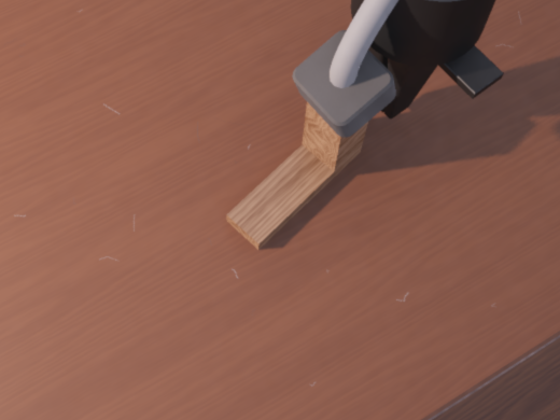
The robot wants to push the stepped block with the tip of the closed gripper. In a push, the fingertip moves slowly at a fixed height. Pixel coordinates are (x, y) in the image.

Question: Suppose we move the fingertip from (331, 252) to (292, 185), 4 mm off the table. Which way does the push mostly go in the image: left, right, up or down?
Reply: up

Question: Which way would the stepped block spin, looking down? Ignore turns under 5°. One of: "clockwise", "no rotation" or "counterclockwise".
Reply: clockwise
